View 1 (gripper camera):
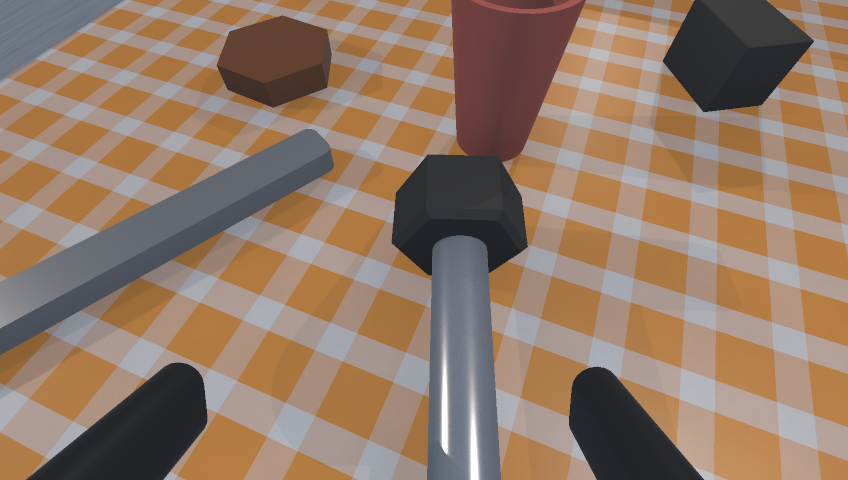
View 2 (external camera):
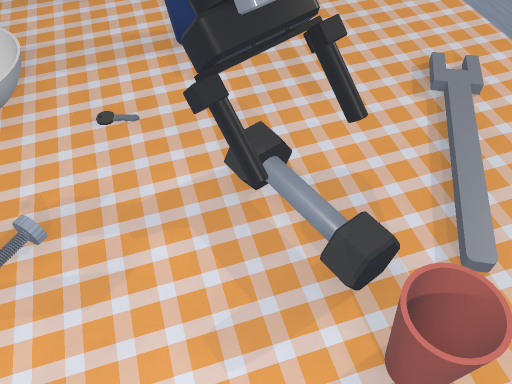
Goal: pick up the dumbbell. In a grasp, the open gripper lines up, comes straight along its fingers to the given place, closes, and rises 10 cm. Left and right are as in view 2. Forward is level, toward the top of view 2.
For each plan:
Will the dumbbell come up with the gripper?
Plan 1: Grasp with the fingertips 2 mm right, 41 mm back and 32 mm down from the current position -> Yes
